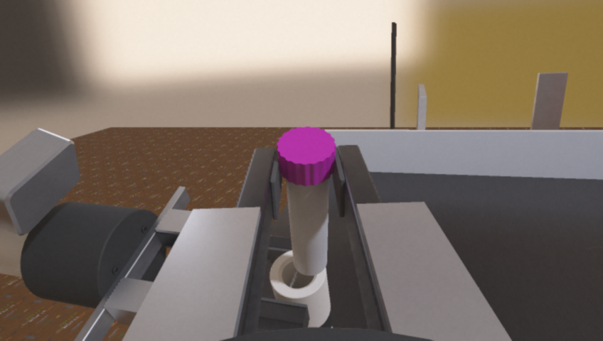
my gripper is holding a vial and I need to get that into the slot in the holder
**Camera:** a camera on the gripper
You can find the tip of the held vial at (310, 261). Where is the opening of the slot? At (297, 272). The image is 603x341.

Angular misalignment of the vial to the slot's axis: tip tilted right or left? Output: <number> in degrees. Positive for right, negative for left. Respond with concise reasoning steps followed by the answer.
Tip at (310, 261)
50 mm back along its center line: (308, 205)
If it were straight, that would be at (299, 200)
The difference has a component of 7.2 px right
At about 2.07 px/mm, that's 7.2 / 2.07 = 3.5 mm
Its rear end leans asin(3.5 / 50) = 4° that way, so its tip points left
Answer: -4

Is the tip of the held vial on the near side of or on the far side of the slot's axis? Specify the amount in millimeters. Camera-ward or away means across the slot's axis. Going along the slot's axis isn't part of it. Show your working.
Tip at (310, 261), slot at (297, 272)
Gap along the axis ≈ 11.3 mm
Pushed straight in, it lands at (312, 272)
Its miss has a component of 3.6 px to the near side
Scale that way ≈ 1.43 px/mm
Offset = 3.6 / 1.43 = 2.5 mm
Answer: Near side, 2.5 mm

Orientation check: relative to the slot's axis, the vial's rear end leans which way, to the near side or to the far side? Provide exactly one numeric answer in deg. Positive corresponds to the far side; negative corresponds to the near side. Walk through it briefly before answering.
If it were straight, the vial would be seen about 36° from end-on
It's seen about 32° from end-on
Its rear end leans 36 - 32 = 4° to the near side, so its tip points to the far side
Answer: -4
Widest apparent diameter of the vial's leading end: 30 px
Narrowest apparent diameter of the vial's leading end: 26 px
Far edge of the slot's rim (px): (295, 258)
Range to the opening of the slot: 22.9 cm
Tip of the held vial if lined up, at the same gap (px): (295, 260)
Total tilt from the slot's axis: 6°
